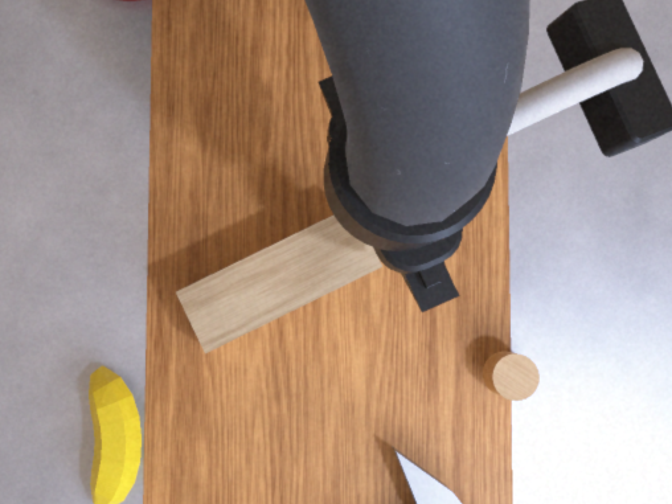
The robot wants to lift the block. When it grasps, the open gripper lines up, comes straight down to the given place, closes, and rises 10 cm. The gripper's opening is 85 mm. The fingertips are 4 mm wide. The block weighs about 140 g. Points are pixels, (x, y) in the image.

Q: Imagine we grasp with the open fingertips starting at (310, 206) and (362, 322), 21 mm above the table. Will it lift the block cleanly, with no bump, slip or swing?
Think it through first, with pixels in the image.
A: Way in: clear.
The fingers overlap it by 21 mm from their tips.
Width at the pads: 43 mm
Once gripped, the pads press on it head-on.
Weight: about 140 g
Center of mass: (279, 280), 39 mm horizontally from the middle of where it's gripped
The pads can hold that.
Answer: Yes.
